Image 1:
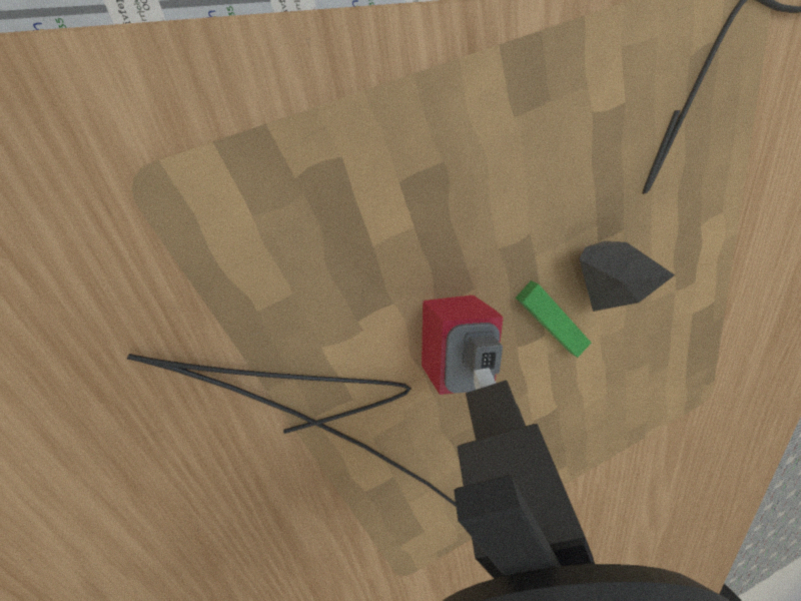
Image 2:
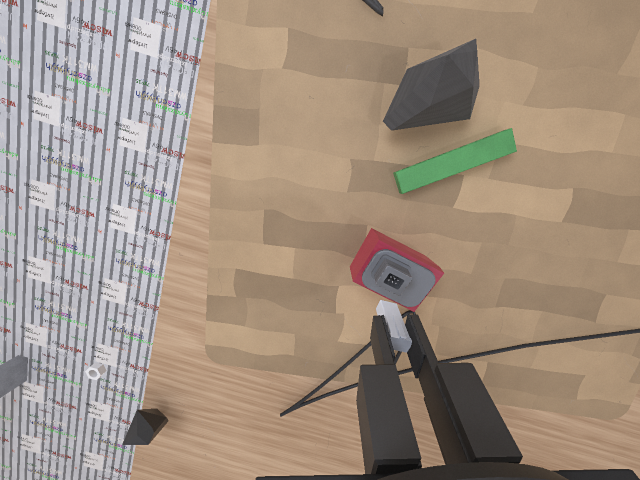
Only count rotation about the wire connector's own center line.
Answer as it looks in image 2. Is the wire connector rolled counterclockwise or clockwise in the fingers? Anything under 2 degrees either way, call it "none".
Clockwise

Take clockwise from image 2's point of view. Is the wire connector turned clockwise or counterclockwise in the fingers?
Clockwise

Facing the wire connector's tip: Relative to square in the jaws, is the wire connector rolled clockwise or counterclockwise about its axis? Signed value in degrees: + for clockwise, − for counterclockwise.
-18

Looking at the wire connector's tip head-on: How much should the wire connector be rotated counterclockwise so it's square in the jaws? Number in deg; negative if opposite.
-18
